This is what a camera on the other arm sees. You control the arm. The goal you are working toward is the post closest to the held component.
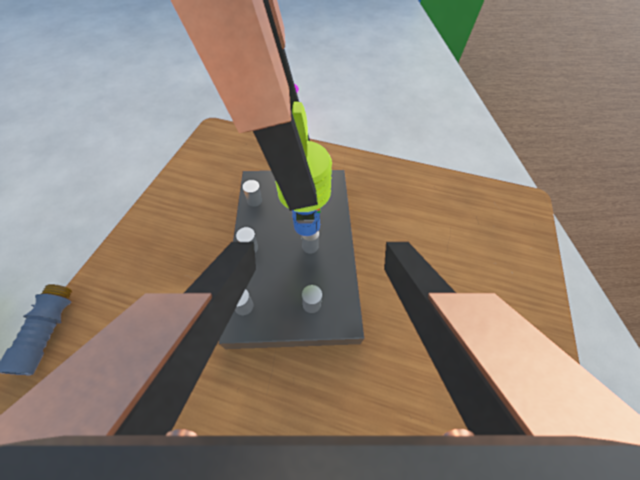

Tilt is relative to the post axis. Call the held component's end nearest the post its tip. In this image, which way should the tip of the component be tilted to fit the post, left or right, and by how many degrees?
Left, 2 degrees

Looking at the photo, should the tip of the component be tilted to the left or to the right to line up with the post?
To the left.

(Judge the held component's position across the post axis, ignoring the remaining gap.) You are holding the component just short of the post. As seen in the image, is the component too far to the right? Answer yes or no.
No
